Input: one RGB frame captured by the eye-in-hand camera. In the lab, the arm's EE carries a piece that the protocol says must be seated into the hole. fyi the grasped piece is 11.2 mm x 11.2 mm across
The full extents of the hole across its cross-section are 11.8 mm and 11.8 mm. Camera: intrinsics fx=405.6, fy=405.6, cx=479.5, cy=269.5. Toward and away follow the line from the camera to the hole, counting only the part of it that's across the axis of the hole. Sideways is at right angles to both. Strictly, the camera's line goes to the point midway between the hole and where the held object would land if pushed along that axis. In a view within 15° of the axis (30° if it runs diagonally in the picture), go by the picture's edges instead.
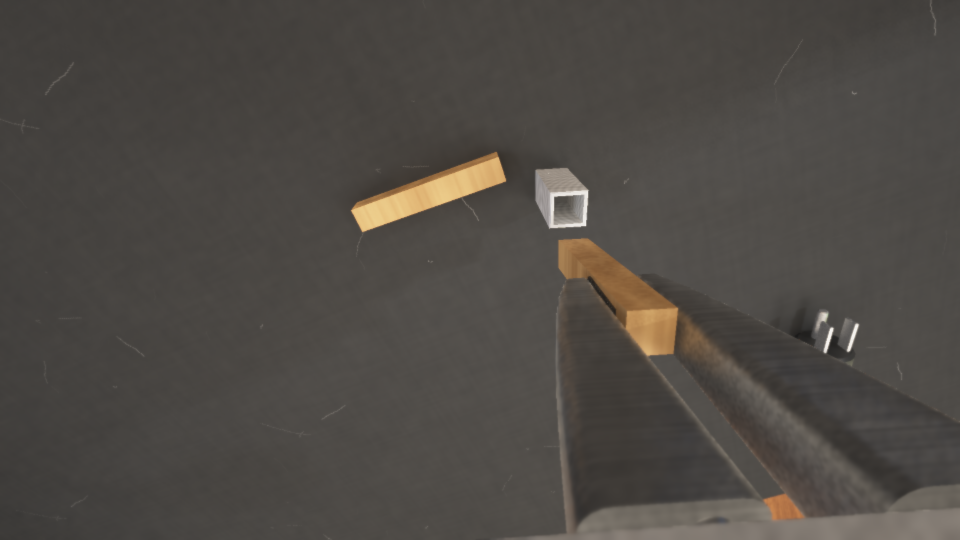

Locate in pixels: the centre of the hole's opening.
[568, 210]
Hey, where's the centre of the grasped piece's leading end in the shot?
[573, 253]
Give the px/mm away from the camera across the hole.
2.3
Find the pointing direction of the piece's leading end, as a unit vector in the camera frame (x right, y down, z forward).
[-0.03, -0.29, 0.96]
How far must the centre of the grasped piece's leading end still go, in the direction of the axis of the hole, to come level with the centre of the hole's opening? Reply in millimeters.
9.5 mm
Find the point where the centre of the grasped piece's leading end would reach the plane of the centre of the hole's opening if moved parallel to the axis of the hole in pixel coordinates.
[567, 243]
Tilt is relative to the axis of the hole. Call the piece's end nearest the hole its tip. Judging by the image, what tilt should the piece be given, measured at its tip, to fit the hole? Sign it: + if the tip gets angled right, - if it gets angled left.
6°
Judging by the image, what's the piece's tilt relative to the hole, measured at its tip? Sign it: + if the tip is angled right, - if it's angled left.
-6°
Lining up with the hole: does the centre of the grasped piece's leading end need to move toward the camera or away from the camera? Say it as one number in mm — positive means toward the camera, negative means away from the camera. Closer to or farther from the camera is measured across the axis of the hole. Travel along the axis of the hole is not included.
12.4
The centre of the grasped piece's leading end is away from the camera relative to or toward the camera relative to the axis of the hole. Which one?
Away
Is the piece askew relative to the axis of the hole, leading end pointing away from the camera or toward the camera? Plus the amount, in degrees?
Away, 9 degrees
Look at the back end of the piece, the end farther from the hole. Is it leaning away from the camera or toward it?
Toward it
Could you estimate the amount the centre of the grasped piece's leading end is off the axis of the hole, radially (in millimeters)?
14.4 mm
